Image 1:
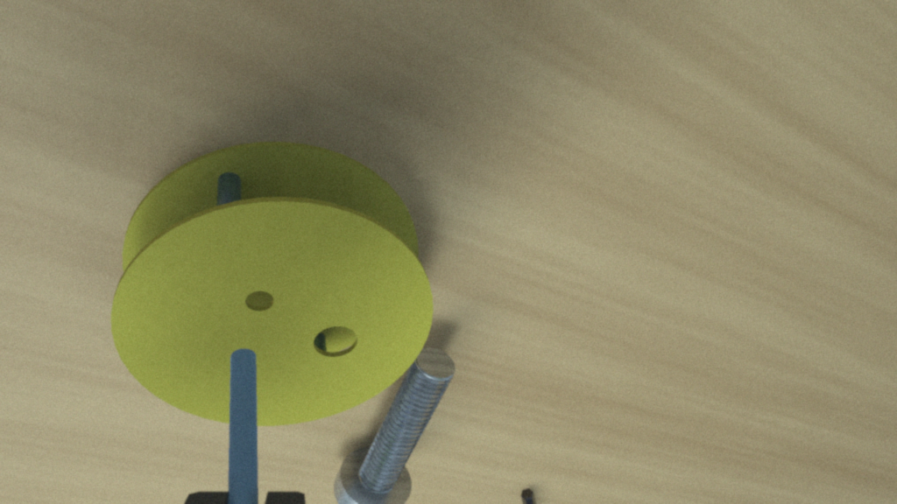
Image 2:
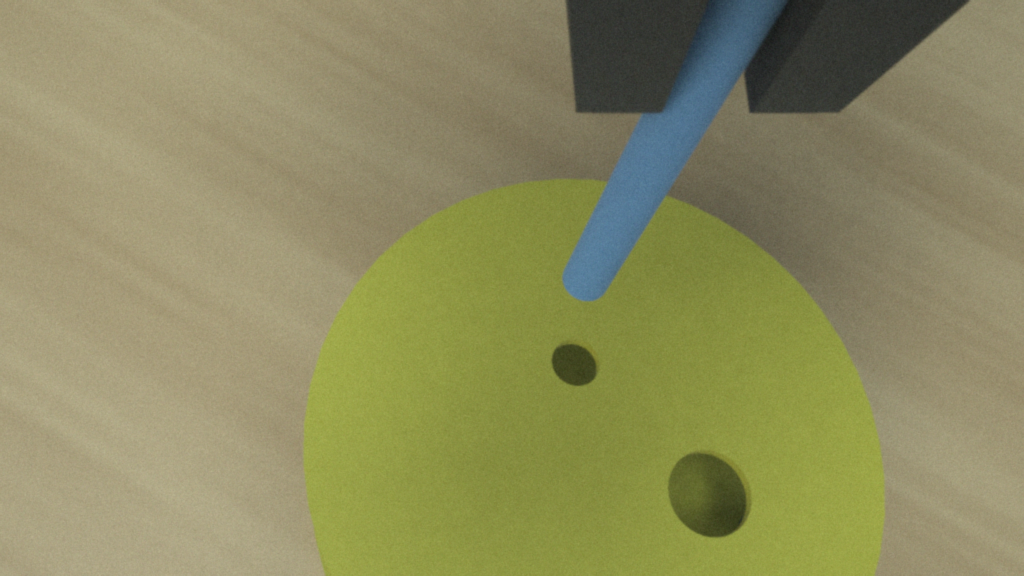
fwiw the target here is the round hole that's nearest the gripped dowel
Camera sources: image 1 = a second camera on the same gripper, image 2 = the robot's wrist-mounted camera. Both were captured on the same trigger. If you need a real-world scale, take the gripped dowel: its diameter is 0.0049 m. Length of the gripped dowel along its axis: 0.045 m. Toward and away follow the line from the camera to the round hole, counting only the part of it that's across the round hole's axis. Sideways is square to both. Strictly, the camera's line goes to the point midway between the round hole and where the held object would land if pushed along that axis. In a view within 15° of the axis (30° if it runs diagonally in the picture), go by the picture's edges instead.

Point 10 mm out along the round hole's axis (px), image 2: [596, 332]
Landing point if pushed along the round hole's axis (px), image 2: [550, 342]
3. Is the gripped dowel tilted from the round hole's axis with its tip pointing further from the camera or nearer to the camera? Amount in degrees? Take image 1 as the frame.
0°
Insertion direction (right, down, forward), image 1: [-0.20, -0.64, 0.75]
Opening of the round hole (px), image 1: [259, 301]
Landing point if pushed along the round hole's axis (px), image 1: [243, 294]
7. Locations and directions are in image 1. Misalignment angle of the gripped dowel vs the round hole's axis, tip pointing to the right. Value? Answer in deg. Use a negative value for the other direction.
0
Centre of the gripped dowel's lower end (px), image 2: [585, 279]
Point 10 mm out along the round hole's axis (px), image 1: [260, 334]
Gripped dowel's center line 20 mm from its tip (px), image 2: [641, 179]
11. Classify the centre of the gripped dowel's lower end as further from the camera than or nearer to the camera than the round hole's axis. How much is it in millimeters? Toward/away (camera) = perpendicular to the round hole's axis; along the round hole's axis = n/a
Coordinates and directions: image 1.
2 mm nearer
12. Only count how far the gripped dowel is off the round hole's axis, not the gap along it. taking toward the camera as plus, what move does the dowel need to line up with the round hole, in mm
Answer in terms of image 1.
-2 mm
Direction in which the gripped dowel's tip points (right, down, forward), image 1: [-0.20, -0.64, 0.75]
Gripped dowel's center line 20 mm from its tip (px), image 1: [243, 441]
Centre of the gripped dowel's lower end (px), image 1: [243, 357]
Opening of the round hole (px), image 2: [575, 362]
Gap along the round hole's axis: 18 mm
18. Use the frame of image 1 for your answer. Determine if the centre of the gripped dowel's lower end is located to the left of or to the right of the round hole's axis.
Left
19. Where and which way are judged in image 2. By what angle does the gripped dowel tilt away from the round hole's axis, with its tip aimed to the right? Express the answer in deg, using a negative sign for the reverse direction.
0
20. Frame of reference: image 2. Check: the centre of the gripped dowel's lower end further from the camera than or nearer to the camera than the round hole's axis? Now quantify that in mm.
1 mm further
